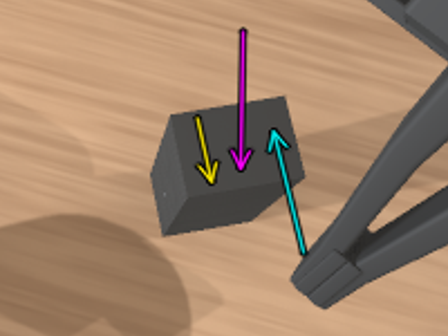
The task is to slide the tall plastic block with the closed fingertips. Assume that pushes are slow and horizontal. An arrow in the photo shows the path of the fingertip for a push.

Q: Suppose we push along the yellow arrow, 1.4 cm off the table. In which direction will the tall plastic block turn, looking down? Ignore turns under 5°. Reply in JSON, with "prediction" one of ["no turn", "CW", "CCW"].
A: {"prediction": "CW"}
